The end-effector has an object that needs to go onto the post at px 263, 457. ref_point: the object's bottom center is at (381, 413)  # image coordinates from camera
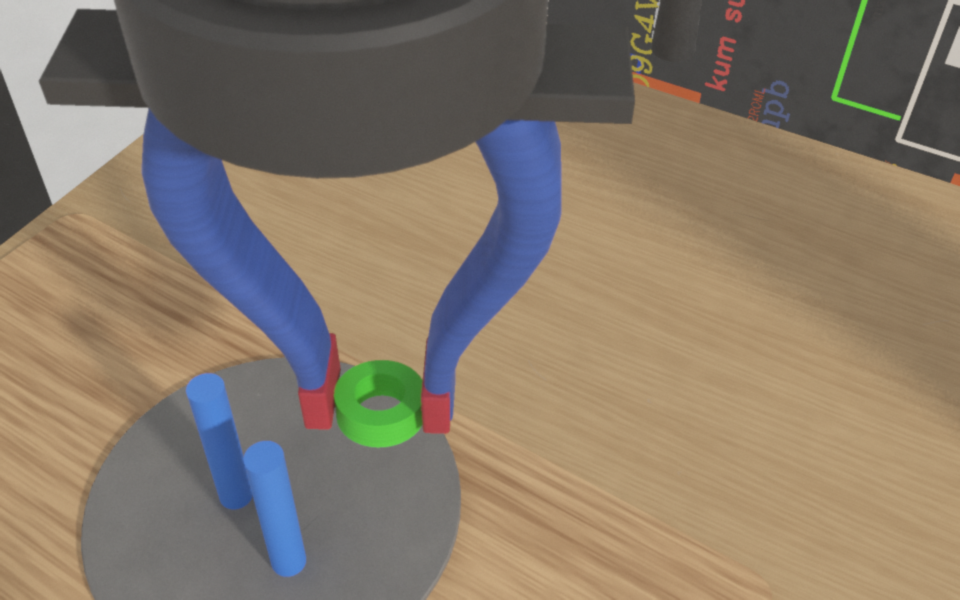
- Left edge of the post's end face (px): (243, 460)
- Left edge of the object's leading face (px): (336, 420)
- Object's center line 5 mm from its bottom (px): (380, 400)
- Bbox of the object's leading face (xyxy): [336, 381, 425, 448]
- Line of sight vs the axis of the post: 36°
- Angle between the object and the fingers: 7°
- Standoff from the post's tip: 11.8 mm
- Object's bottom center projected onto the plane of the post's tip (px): (383, 440)
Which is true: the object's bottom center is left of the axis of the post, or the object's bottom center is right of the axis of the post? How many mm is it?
31.4 mm right
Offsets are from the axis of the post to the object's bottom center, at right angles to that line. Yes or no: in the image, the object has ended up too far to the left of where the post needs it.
No
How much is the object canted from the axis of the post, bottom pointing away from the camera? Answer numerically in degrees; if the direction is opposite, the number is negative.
-5
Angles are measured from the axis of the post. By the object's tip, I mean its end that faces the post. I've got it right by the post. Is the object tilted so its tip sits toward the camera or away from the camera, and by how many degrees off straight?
Tip toward the camera, 5°
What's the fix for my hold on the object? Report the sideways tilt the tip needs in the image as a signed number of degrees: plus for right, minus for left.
2°
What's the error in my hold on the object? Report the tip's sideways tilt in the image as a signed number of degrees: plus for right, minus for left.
-2°
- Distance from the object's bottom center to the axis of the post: 31.4 mm
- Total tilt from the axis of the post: 5°
